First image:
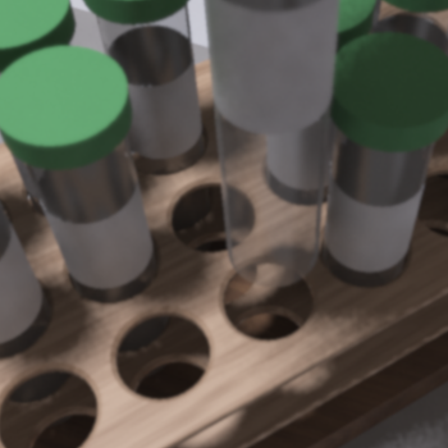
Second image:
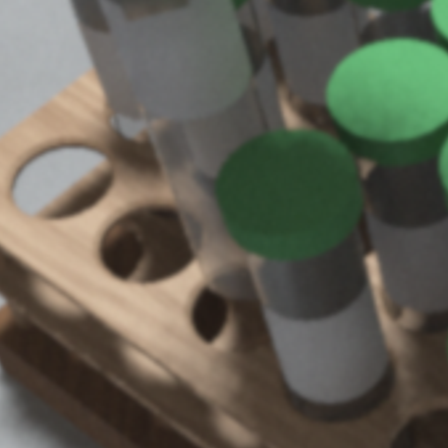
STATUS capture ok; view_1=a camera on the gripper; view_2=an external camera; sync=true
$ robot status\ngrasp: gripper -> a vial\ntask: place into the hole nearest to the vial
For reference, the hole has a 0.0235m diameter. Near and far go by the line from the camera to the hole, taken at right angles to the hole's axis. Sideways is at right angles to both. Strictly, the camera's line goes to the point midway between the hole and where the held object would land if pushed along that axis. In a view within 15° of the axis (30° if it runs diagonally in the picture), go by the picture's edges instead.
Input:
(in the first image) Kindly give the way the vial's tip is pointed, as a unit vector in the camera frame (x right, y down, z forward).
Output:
[-0.02, 0.56, 0.83]

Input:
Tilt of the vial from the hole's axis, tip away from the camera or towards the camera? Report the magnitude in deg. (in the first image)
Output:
Away, 1 degree

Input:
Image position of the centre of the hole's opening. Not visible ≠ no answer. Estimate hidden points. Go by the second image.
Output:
(242, 305)

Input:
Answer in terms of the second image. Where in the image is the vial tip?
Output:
(253, 261)

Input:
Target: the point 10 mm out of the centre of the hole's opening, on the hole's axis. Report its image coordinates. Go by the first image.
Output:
(268, 277)

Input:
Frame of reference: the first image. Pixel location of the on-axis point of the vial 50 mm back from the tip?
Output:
(272, 116)

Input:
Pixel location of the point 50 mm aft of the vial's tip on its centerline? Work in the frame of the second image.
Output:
(201, 105)

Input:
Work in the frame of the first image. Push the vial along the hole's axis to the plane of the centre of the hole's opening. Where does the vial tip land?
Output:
(273, 279)

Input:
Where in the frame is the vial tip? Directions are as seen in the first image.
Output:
(273, 249)

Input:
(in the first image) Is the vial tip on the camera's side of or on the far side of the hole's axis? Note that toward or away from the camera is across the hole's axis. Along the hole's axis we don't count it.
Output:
Far side

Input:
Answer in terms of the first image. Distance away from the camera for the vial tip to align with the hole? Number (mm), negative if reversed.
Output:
-5.2

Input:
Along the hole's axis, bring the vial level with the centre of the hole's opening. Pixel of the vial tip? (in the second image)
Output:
(267, 303)

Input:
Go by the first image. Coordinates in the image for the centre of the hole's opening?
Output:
(268, 297)

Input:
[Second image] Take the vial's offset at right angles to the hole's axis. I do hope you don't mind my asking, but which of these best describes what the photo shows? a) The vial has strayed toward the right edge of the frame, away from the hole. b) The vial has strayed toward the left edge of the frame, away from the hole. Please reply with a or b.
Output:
a
